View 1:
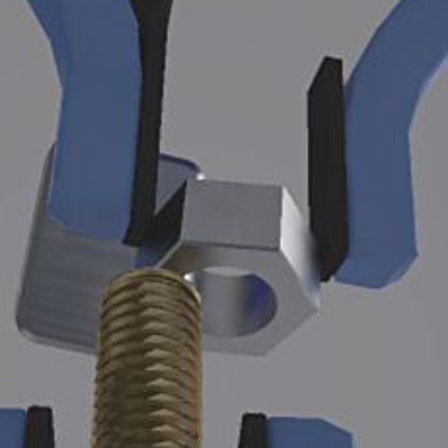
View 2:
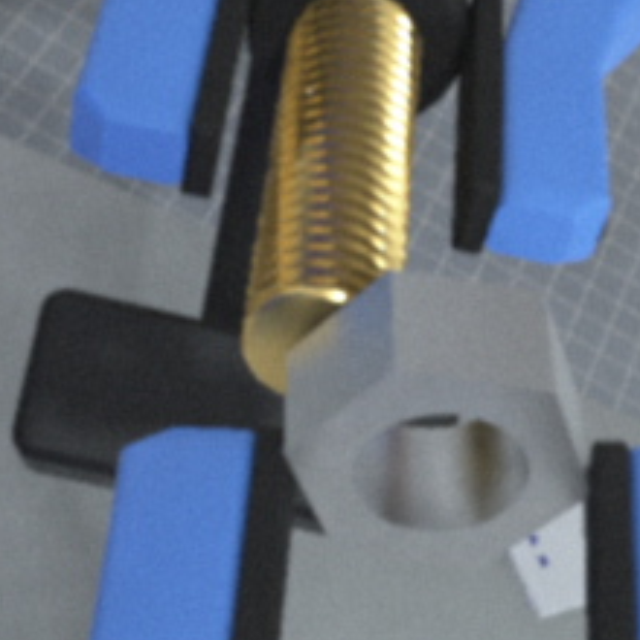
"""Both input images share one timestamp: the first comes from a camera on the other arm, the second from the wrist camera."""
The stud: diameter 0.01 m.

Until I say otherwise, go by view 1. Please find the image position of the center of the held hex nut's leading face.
[224, 303]
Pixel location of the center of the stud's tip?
[151, 300]
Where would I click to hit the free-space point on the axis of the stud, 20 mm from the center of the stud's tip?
[155, 159]
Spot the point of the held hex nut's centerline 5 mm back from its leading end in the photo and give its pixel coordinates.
[227, 266]
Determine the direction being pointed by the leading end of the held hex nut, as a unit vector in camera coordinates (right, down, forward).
[-0.09, 0.81, -0.59]
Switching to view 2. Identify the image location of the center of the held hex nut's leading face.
[434, 371]
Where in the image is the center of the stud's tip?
[319, 351]
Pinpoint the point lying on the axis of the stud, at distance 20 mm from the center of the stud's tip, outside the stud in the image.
[289, 606]
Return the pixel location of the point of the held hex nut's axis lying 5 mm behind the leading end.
[438, 431]
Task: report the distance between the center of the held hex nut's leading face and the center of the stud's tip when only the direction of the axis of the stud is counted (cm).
0.08
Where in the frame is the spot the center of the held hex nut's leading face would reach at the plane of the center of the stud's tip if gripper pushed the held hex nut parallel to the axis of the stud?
[435, 362]
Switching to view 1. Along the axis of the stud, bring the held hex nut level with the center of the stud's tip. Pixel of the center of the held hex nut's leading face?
[224, 310]
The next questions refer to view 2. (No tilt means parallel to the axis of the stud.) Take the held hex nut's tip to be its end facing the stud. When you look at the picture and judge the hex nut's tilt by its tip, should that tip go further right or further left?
The tip should go further right.
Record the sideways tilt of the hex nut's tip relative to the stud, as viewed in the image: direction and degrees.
Left, 4°
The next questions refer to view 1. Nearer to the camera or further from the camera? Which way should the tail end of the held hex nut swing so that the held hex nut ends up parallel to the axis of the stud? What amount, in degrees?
0 degrees
